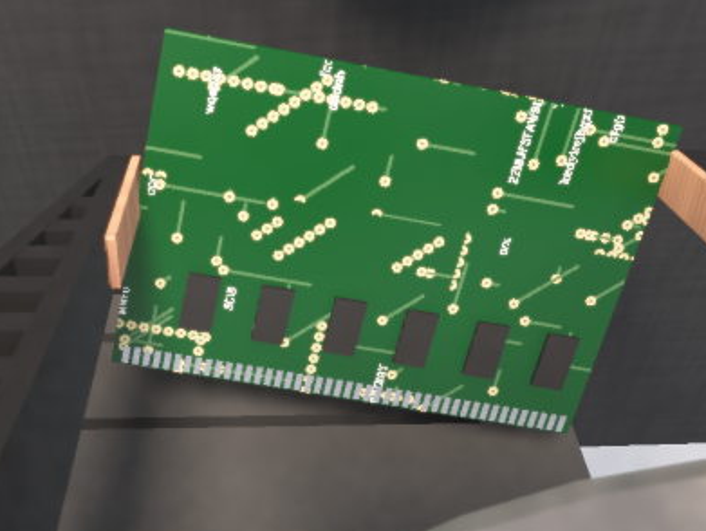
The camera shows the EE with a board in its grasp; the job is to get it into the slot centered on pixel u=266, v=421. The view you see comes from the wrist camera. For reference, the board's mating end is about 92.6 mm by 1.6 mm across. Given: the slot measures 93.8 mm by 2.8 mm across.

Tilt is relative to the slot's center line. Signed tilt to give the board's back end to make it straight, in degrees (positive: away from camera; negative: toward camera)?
-26°
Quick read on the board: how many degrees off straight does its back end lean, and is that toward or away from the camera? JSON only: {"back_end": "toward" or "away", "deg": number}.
{"back_end": "away", "deg": 26}
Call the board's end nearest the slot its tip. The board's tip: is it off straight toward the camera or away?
Toward, by 26°.
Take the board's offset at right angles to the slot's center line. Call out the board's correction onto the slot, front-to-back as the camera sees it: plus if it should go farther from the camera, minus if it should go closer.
+4.5 mm
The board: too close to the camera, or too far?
Too close
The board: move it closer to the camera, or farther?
Farther
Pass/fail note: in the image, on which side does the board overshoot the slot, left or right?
Right
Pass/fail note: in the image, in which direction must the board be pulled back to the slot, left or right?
Left
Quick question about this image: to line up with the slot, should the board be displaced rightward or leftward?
It should be displaced leftward.
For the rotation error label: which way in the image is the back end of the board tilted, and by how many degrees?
Right, 10°
